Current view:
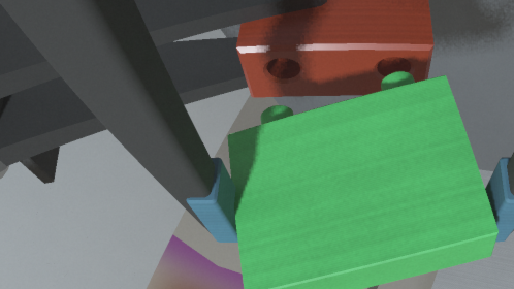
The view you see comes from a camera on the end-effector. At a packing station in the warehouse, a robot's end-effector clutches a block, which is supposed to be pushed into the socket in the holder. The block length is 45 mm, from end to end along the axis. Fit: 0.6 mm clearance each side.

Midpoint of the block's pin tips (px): (335, 96)
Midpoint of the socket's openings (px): (338, 70)
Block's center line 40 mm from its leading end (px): (369, 251)
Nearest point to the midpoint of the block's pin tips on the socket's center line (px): (337, 115)
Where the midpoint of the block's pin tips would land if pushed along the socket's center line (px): (337, 50)
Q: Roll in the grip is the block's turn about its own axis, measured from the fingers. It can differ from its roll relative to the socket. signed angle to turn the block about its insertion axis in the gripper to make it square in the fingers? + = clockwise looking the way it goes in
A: +10°
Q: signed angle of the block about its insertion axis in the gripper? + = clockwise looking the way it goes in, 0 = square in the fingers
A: -10°
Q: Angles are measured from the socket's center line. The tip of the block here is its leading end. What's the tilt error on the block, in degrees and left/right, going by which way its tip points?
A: 11° left
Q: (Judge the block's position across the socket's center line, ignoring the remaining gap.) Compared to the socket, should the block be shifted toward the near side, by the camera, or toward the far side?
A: Toward the far side, 8.2 mm.
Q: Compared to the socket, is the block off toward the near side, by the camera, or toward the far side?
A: Toward the near side, 8.2 mm.
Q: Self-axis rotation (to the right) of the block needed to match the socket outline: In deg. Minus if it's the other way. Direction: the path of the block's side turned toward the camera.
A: +10
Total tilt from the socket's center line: 11°
